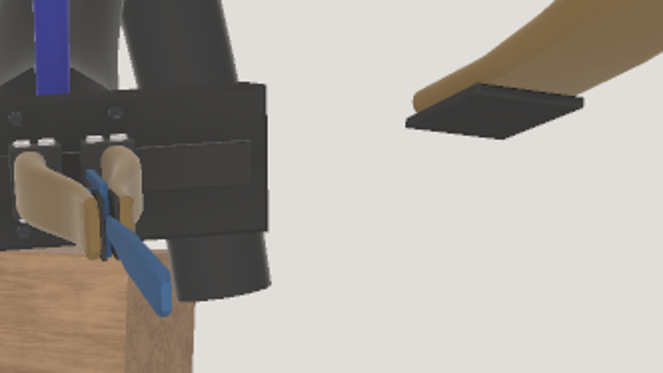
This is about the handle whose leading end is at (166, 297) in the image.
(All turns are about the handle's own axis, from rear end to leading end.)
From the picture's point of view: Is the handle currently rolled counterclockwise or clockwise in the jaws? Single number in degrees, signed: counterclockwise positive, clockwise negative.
0

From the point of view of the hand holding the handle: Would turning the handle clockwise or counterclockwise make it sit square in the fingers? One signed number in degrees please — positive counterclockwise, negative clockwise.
0
